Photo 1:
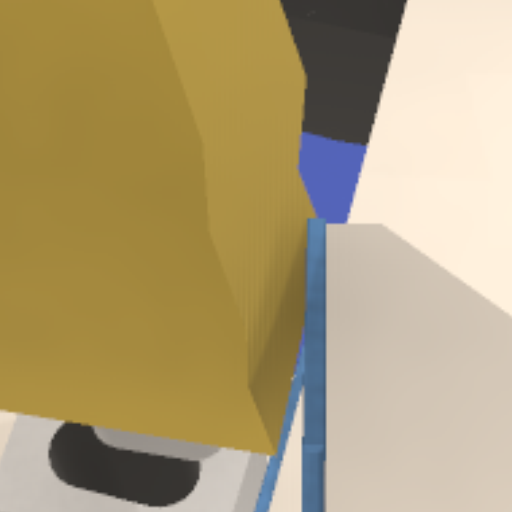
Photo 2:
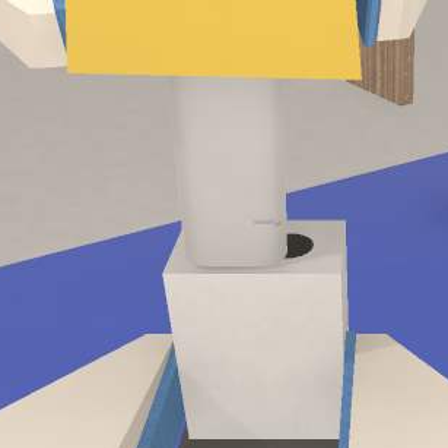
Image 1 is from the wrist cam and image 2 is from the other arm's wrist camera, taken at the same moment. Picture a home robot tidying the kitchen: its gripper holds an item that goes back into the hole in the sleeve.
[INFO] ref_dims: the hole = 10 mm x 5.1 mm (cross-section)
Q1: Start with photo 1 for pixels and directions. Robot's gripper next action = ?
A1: Tilt the item's rear end 3° right, pivoting on its tip. Twist it 4° clockwise, as seen from its rear end. Move the item 2.9 mm left and 1.4 mm towards the camera. Then push it straight in.

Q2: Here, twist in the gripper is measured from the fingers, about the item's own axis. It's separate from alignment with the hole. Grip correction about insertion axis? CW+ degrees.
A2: -11°
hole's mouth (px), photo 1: [124, 460]
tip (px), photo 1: [161, 426]
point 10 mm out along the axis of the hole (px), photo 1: [104, 400]
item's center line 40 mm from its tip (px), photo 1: [23, 86]
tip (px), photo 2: [236, 256]
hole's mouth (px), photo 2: [259, 245]
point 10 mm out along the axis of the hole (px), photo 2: [249, 139]
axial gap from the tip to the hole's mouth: 0.3 mm
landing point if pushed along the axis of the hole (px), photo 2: [236, 259]
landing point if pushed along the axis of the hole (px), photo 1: [161, 428]

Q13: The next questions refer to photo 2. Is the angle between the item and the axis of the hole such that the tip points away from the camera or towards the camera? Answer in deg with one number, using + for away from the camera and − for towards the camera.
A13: -1

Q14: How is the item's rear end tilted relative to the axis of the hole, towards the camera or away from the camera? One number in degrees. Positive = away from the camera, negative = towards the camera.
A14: 1
